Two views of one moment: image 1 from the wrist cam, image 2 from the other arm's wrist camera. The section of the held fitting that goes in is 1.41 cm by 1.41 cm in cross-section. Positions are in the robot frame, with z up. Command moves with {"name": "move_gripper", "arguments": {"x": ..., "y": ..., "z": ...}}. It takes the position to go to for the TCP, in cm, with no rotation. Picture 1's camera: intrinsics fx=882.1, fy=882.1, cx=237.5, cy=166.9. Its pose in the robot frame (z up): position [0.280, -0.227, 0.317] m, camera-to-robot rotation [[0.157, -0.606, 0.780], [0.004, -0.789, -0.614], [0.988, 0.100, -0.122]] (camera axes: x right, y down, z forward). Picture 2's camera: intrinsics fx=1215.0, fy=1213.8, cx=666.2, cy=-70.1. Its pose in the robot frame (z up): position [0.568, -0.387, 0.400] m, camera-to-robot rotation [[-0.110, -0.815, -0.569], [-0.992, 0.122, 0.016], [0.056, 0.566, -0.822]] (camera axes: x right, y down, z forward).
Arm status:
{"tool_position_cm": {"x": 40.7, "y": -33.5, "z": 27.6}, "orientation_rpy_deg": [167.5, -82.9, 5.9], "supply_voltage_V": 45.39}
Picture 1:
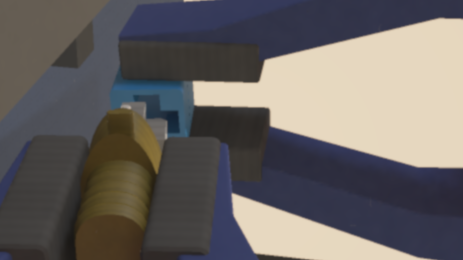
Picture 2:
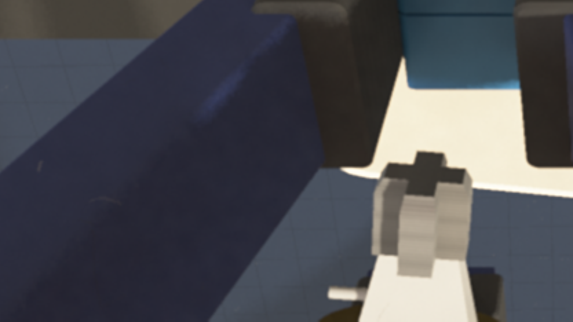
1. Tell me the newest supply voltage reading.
45.39 V
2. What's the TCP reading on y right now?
-33.5
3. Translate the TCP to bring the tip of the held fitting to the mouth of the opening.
{"name": "move_gripper", "arguments": {"x": 42.7, "y": -34.7, "z": 27.3}}
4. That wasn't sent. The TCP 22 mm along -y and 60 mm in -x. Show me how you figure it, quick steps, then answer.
Now at {"x": 40.7, "y": -33.5, "z": 27.6}
Move by {"x": -6.0, "y": -2.2, "z": 0.0}
x: 40.7 - 6.0 = 34.7
y: -33.5 - 2.2 = -35.7
z: 27.6 + 0.0 = 27.6
So: {"name": "move_gripper", "arguments": {"x": 34.7, "y": -35.7, "z": 27.6}}
